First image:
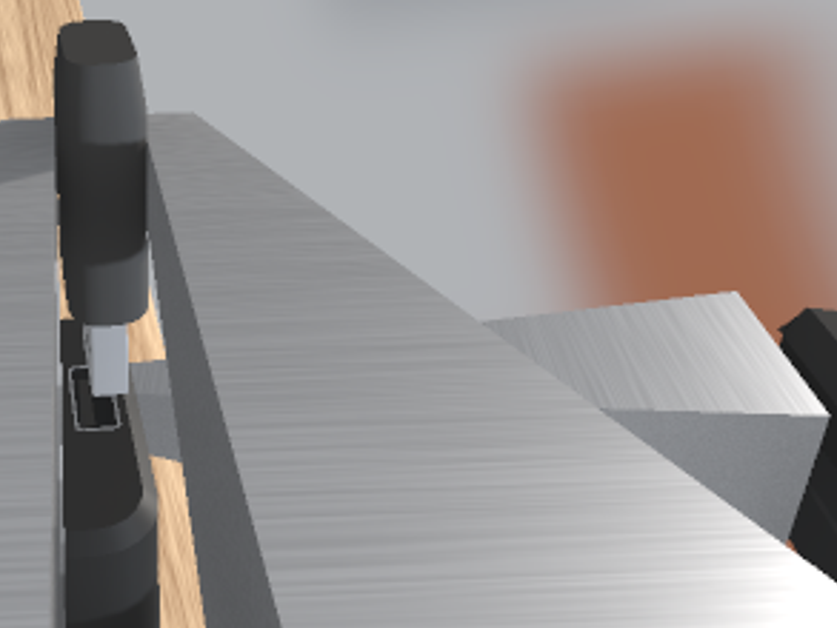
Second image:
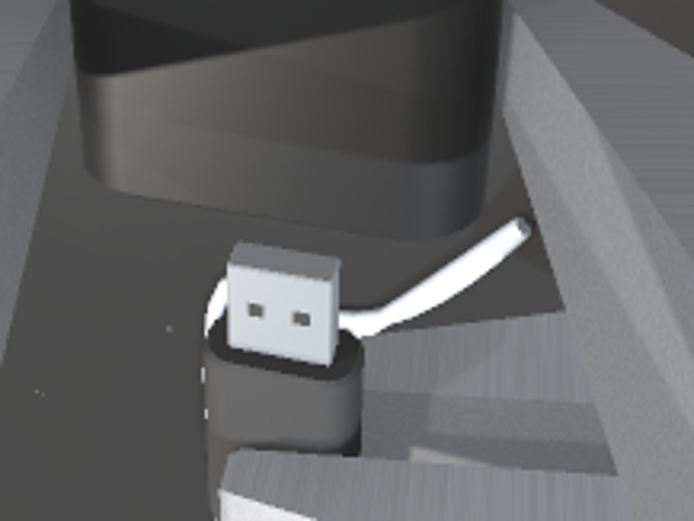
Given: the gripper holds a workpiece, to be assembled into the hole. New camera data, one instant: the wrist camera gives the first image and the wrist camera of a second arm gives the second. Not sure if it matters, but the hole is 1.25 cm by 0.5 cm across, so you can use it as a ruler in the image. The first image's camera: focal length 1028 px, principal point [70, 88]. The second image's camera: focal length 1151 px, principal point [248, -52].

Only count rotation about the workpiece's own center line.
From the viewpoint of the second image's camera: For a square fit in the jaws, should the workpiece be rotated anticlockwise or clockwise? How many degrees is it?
anticlockwise, 4°
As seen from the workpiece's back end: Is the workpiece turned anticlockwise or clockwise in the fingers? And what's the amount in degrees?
anticlockwise, 4°
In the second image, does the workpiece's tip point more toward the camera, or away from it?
toward
